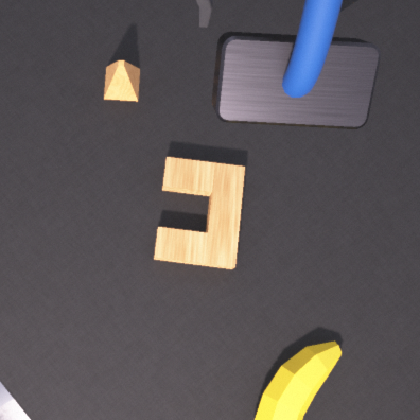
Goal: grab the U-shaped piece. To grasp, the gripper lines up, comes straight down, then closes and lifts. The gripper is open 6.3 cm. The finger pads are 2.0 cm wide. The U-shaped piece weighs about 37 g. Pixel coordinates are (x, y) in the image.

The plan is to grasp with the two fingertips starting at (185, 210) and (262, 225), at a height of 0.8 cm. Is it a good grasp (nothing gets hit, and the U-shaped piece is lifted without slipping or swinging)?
Yes
